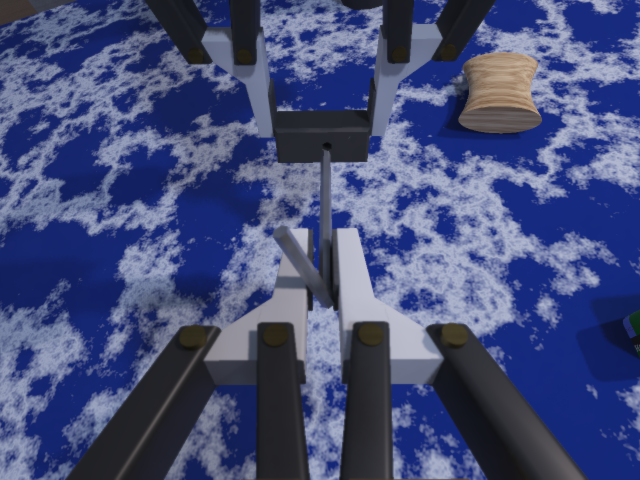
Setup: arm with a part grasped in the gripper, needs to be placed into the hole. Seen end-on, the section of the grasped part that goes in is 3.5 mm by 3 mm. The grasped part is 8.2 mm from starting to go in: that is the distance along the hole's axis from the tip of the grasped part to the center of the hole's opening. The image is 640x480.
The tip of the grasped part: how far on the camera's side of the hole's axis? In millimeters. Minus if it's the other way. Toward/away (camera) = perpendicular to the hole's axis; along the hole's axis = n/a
2
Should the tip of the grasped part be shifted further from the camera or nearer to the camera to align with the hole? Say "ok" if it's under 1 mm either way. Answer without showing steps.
Further
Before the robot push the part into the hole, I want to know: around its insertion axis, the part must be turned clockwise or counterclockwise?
Clockwise
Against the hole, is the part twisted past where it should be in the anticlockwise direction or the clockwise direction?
anticlockwise
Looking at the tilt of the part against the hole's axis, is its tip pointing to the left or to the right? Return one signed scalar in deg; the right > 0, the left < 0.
1
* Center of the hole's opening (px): x=326, y=147
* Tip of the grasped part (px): x=325, y=154
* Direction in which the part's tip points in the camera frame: [0.01, -0.69, 0.72]
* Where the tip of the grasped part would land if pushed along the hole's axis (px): x=325, y=142
